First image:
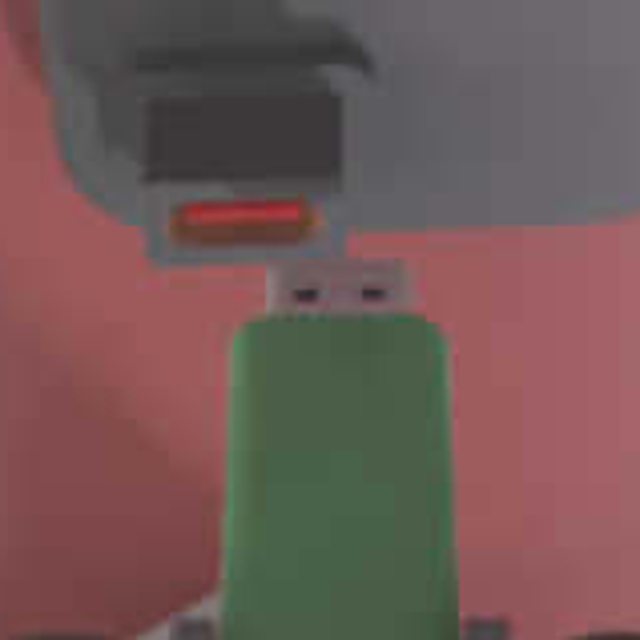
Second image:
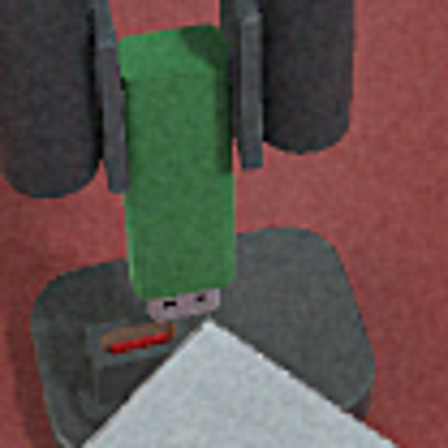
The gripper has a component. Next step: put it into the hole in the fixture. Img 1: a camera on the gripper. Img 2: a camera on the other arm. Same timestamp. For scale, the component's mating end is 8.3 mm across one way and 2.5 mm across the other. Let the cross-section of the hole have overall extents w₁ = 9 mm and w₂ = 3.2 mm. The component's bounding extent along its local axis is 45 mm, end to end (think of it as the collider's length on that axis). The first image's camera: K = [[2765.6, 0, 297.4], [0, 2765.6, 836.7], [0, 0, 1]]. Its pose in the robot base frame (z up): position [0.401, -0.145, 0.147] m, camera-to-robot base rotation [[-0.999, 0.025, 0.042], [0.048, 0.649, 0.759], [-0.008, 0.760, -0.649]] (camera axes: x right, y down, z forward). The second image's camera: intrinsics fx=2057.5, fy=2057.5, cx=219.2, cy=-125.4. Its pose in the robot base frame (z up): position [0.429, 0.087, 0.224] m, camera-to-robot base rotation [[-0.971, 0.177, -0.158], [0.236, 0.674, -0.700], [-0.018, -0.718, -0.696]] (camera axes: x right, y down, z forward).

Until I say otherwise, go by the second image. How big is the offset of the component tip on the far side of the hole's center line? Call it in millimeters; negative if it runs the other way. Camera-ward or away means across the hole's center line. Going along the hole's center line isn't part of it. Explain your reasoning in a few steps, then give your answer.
The second image: tip at (184, 308), hole at (139, 337)
The first image: tip at (339, 275), hole at (243, 223)
Let g be the gap along the axis, d the offset away from the second image's camera, and s the offset to the right in the second image
s ≈ 5.4 mm
In the second image it looks 2.8 mm out along the axis: 0.55 g + 0.84 d - 0.02 s = 2.8
In the first image it looks 2.6 mm out along the axis: 0.6 g - 0.8 d + 0.06 s = 2.6
Solving: g = 4.5 mm, d = 0.5 mm
Answer: 0.5

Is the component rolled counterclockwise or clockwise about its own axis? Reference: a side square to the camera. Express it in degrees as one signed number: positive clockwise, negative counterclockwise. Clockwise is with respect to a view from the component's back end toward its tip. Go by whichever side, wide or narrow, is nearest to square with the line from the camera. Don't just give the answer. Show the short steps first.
Across its tip, its midline runs from (149, 314) to (218, 301)
Square to the camera, that would run from (148, 310) to (219, 306)
So it's rolled about 8° counterclockwise
Answer: -8

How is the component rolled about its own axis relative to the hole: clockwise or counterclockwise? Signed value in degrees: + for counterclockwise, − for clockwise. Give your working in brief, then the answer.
Across its tip, its midline runs from (149, 314) to (218, 301)
Matched to the hole, that would run from (149, 315) to (218, 300)
So it's rolled about 2° clockwise
Answer: -2

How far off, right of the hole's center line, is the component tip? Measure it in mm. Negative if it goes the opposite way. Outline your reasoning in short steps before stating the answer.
Tip at (184, 308), hole at (139, 337)
Gap along the axis ≈ 4.5 mm
Pushed straight in, it lands at (185, 330)
Its miss has a component of 46.5 px right
Scale that way ≈ 8.54 px/mm
Offset = 46.5 / 8.54 = 5.4 mm
Answer: 5.4
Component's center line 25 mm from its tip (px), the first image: (340, 586)
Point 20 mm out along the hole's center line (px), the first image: (235, 457)
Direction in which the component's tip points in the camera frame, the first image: [0.01, -0.76, 0.65]
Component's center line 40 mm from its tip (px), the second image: (172, 85)
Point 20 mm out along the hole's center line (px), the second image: (131, 235)
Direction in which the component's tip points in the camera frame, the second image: [0.02, 0.72, 0.70]
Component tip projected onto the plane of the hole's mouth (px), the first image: (339, 226)
